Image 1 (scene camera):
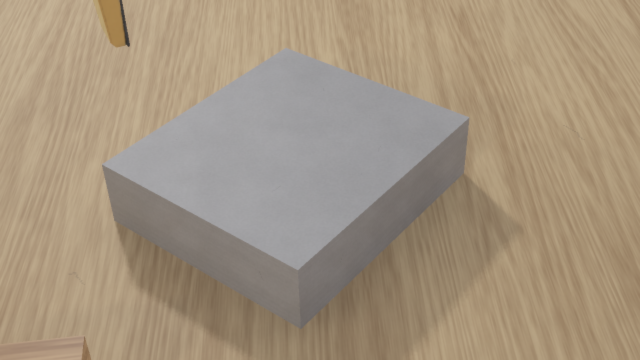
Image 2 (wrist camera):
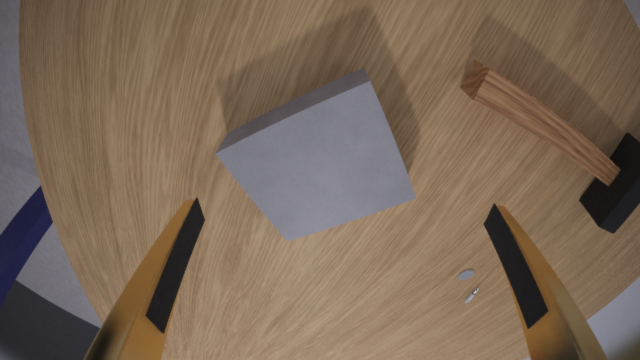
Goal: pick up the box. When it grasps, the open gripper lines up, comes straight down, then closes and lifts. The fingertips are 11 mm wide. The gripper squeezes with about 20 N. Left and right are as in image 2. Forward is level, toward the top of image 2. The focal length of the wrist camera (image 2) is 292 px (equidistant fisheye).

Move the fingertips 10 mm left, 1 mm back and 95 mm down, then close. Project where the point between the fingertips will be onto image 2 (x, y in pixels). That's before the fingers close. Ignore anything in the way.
[323, 101]

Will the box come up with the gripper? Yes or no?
No
